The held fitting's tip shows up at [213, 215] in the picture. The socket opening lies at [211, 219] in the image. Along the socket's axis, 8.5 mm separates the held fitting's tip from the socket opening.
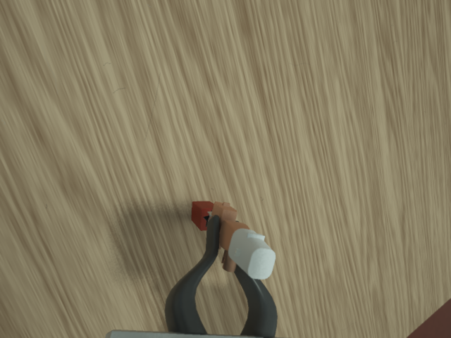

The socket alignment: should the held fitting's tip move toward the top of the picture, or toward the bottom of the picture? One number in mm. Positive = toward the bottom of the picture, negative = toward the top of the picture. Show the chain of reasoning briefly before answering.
Tip at [213, 215], socket at [211, 219]
Gap along the axis ≈ 8.5 mm
Pushed straight in, it lands at [209, 212]
Its miss has a component of 7.2 px toward the top of the picture
Scale that way ≈ 1.41 px/mm
Offset = 7.2 / 1.41 = 5.1 mm
So: 5.1
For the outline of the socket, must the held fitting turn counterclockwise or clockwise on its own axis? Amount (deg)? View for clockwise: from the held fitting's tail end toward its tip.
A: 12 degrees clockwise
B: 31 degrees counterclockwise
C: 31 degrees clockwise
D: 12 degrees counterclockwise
D
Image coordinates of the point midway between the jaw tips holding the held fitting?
[224, 220]
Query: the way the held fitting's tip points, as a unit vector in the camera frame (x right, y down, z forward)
[-0.31, -0.09, 0.95]
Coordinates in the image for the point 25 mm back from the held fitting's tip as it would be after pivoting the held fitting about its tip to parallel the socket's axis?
[228, 226]
